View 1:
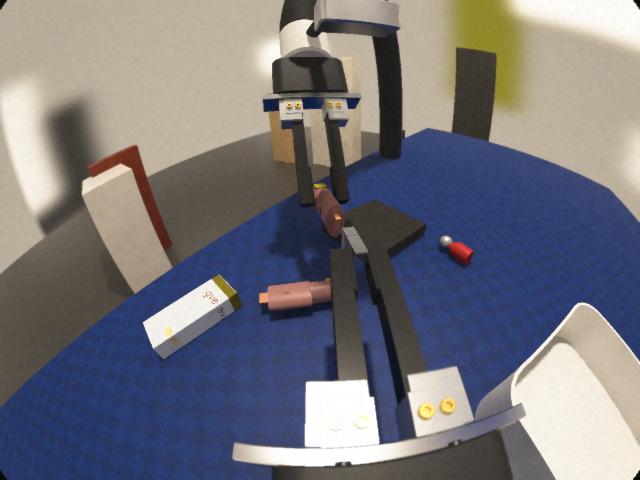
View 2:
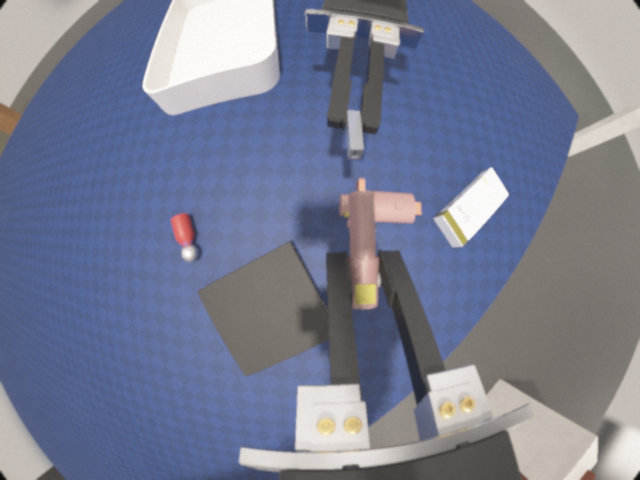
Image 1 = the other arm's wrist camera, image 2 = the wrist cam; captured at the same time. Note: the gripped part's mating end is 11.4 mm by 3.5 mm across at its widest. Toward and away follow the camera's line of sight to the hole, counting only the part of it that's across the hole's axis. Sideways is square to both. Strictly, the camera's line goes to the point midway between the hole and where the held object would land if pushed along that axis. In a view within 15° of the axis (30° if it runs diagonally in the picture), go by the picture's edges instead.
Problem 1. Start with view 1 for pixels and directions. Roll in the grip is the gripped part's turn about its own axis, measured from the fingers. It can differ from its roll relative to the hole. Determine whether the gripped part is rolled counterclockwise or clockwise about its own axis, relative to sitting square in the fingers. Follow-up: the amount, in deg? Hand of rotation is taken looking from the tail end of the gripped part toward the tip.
0°
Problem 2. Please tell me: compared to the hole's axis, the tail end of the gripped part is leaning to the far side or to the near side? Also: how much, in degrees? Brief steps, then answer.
Tip at [338, 225]
50 mm back along its center line: [324, 201]
If it were straight, that would be at [323, 197]
The difference has a component of 3.1 px to the far side
At about 1.0 px/mm, that's 3.1 / 1.0 = 3.1 mm
Its tail end leans asin(3.1 / 50) = 4° that way, so its tip points to the near side
Final answer: 4° to the far side
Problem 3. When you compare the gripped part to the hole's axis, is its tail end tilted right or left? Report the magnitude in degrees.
1° left
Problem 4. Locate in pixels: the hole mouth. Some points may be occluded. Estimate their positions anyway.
[347, 237]
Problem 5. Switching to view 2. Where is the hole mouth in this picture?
[355, 154]
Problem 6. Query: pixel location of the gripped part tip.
[360, 180]
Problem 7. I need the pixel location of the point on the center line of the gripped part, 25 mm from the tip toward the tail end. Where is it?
[361, 222]
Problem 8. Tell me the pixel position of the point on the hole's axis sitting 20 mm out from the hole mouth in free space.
[357, 185]
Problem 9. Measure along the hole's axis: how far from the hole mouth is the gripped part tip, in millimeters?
16.6 mm
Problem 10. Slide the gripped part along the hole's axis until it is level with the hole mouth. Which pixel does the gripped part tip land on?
[358, 154]
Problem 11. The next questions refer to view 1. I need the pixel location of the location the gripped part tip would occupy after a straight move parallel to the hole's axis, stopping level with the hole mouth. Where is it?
[344, 238]
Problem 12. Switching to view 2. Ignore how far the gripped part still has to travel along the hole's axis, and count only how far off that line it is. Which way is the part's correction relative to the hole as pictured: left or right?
Left
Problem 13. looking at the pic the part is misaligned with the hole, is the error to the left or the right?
to the right
